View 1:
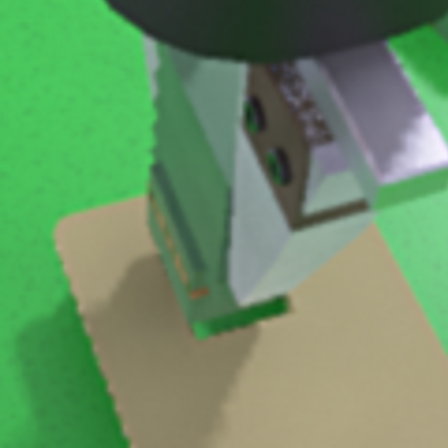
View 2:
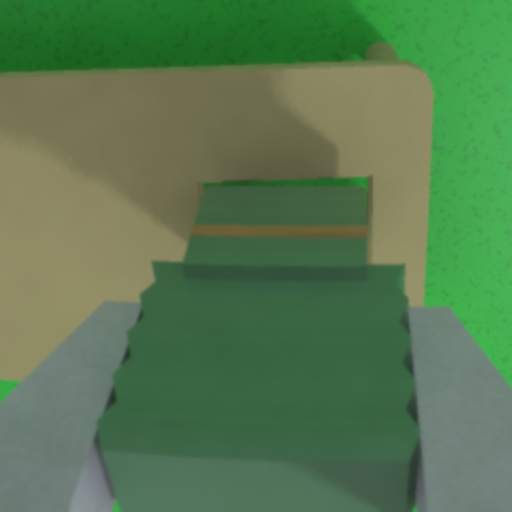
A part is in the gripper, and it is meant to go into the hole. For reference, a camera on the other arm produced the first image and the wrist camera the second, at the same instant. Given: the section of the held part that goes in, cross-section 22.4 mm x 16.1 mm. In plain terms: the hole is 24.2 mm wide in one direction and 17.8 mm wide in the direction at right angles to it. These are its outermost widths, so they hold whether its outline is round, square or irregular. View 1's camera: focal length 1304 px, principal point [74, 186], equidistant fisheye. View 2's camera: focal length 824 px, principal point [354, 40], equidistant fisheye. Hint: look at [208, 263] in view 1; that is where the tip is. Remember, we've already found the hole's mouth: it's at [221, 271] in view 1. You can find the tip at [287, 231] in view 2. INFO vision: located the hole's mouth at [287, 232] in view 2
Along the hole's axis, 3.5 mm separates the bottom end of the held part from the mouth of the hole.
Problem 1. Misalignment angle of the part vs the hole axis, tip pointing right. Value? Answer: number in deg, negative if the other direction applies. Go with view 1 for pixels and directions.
-1

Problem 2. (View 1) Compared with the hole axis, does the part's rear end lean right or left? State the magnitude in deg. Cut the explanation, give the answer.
1 degree right

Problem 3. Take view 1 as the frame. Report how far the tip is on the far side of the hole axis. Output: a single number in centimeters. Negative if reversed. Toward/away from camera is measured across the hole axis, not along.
-0.10

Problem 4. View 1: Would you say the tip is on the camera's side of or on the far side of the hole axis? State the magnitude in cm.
0.10 cm to the camera's side

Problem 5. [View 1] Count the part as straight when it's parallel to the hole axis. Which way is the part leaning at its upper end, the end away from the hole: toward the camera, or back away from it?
Toward the camera

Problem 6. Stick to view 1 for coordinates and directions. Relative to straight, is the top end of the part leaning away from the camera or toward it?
It leans 4 degrees toward the camera.
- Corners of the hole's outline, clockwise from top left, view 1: [153, 233], [242, 209], [291, 310], [198, 338]
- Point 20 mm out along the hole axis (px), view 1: [227, 203]
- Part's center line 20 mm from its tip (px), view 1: [216, 202]
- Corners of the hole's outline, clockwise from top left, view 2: [201, 184], [368, 178], [367, 275], [212, 281]
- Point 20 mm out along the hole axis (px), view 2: [289, 319]
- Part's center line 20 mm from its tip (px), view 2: [276, 320]
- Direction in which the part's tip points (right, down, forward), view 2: [0.00, -0.35, 0.94]
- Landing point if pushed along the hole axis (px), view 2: [287, 218]
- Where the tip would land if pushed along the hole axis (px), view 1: [207, 274]

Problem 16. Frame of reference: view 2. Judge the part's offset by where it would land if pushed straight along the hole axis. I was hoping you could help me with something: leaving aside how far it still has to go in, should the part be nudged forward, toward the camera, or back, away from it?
back

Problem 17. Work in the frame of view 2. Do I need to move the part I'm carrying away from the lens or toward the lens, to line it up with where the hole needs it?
I need to move it away from the lens.
